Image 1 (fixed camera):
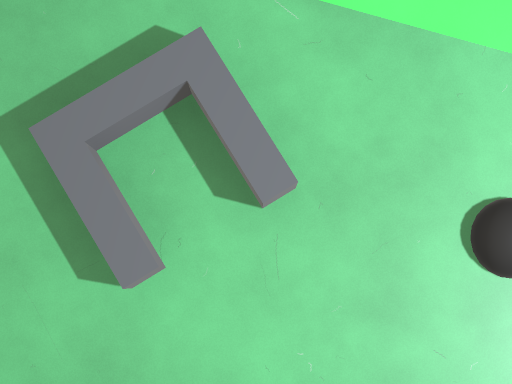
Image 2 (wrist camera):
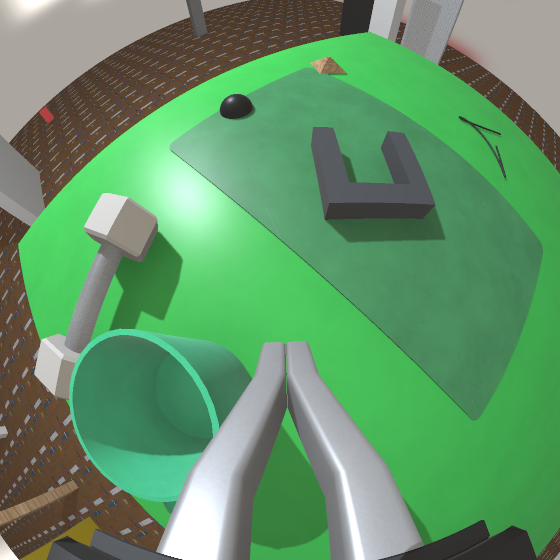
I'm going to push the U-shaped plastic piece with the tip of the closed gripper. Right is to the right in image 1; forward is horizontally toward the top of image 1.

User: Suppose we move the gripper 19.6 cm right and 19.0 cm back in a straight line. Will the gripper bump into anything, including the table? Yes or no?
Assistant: No
